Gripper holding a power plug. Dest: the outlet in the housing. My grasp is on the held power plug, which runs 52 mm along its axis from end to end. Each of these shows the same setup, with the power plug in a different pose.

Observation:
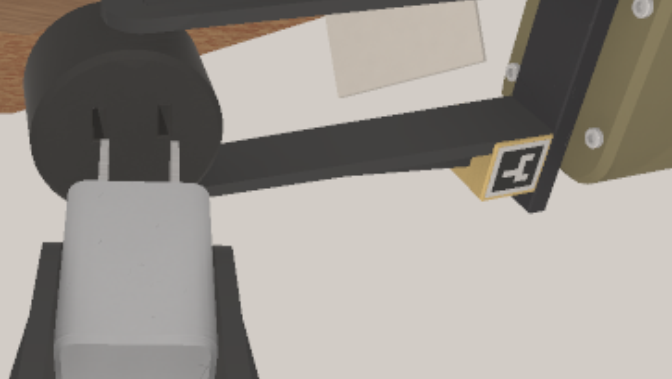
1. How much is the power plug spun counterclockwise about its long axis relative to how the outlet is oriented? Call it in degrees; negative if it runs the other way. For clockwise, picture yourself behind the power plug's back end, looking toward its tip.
0
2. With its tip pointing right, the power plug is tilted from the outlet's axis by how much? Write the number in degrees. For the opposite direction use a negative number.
10
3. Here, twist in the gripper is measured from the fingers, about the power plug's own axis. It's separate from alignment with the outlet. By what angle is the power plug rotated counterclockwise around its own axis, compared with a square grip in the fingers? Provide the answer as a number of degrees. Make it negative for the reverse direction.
0

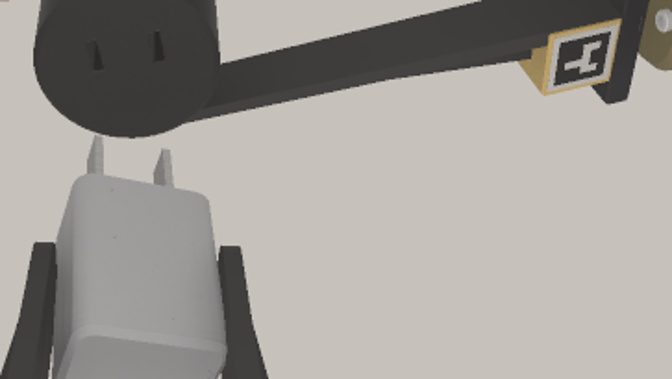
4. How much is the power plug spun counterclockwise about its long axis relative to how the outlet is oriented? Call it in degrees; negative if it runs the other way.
-27
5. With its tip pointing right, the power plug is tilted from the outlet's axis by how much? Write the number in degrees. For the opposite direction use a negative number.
-3
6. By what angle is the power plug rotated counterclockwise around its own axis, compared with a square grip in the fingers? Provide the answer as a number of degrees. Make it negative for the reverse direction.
-14

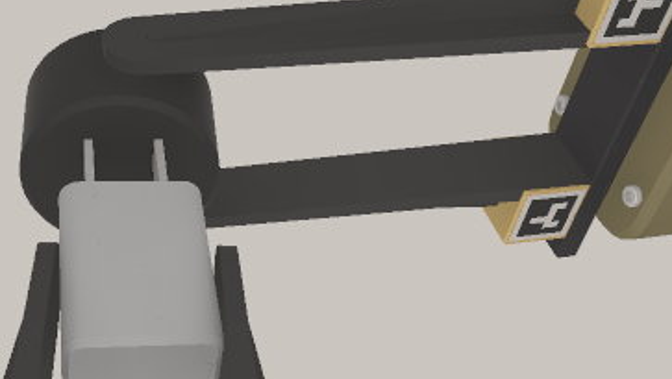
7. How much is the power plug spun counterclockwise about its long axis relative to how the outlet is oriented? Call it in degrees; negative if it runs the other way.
-2
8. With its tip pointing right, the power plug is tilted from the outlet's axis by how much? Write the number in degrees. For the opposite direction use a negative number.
-3
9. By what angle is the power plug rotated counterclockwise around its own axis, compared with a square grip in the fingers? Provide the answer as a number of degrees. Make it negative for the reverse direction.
-2

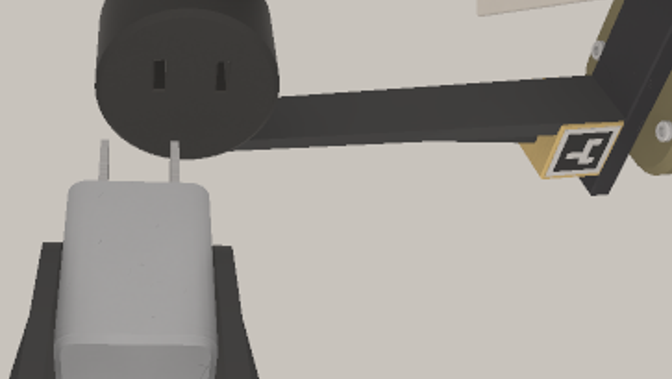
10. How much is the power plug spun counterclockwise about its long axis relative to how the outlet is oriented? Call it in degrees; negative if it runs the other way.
0
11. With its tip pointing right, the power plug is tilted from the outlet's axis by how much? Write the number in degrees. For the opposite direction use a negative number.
0
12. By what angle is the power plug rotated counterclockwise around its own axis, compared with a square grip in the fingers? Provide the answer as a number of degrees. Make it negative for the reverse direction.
0

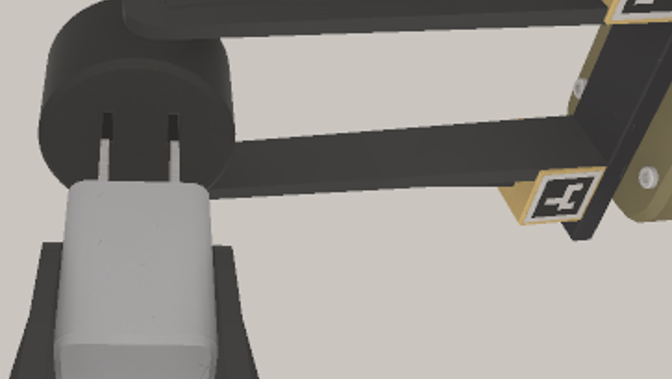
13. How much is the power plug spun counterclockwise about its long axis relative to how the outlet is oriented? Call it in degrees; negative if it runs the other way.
0
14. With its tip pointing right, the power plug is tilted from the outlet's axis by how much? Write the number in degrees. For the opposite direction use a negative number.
0
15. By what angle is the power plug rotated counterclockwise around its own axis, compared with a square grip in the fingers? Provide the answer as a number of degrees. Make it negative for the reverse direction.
0

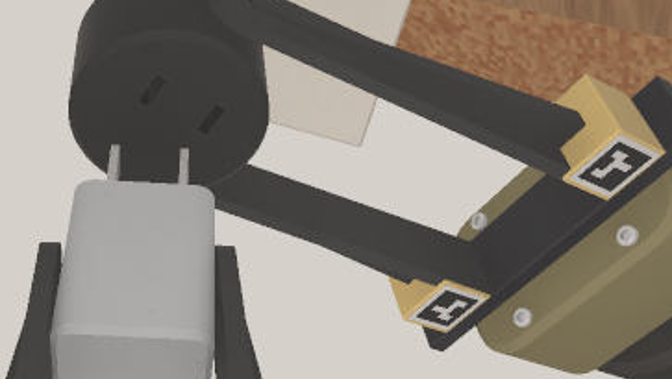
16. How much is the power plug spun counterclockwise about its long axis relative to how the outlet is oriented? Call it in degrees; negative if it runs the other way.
28
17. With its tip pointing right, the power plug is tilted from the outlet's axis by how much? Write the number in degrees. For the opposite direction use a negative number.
2
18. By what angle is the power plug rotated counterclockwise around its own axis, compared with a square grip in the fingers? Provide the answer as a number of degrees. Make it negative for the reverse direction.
0
